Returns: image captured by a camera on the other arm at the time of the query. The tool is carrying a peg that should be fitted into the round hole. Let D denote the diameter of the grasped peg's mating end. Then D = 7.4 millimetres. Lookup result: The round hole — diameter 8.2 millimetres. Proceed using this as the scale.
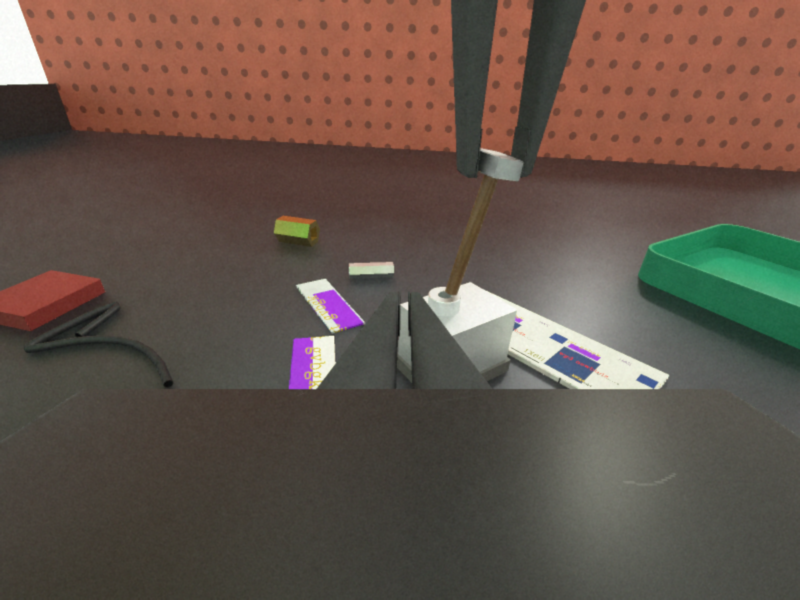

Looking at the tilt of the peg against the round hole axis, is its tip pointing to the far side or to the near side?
Near side
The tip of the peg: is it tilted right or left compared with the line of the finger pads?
Left
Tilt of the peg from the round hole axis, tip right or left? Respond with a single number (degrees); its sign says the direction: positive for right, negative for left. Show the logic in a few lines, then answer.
Tip at (451, 292)
50 mm back along its center line: (480, 208)
If it were straight, that would be at (461, 206)
The difference has a component of 19.5 px right
At about 1.98 px/mm, that's 19.5 / 1.98 = 9.8 mm
Its upper end leans asin(9.8 / 50) = 11° that way, so its tip points left
Answer: -11
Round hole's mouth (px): (444, 294)
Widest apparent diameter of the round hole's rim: 14 px
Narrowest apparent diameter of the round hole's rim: 7 px
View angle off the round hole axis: 61°
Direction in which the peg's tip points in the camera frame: [-0.24, 0.85, 0.46]
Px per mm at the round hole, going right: 1.7
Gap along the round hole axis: 2.3 mm
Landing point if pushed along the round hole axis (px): (450, 295)
